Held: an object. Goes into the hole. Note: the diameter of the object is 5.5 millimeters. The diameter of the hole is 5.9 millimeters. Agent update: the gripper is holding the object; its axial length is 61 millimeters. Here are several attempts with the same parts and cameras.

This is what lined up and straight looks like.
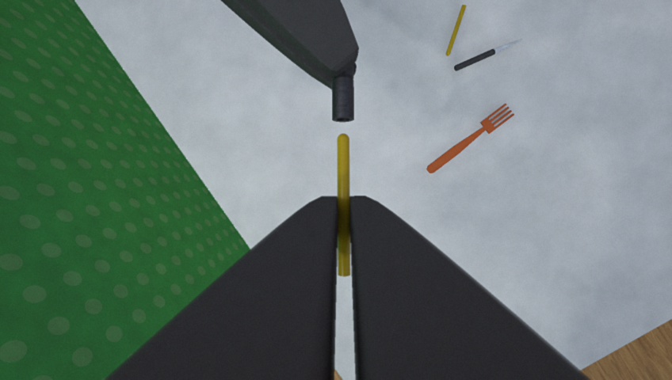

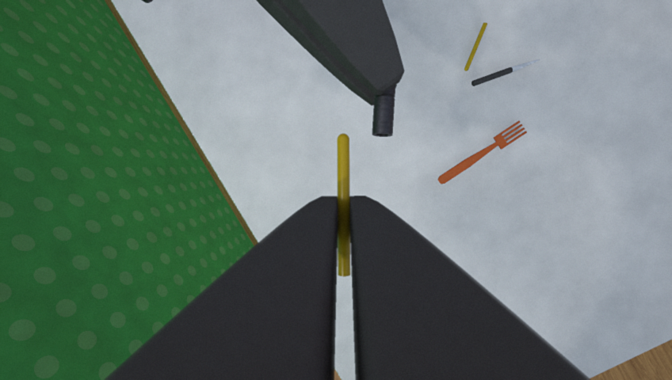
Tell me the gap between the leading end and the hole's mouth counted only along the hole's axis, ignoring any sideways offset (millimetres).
2.2

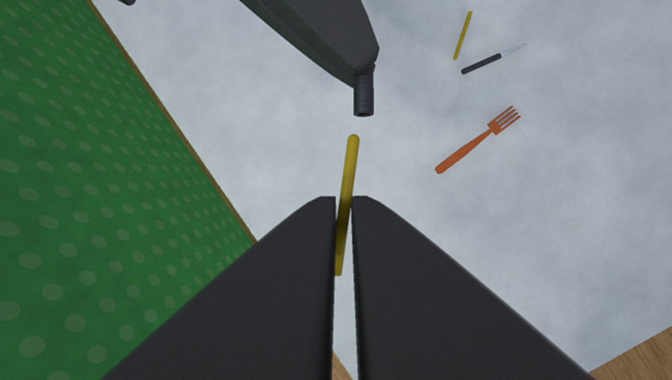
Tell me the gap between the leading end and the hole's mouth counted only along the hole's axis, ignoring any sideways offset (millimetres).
11.5

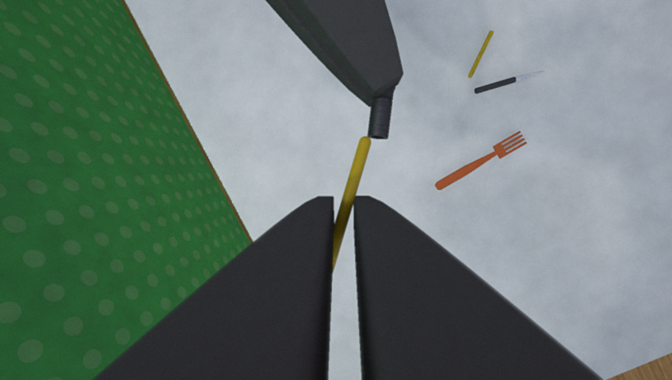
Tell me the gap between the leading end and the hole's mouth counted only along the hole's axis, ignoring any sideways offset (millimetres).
1.6
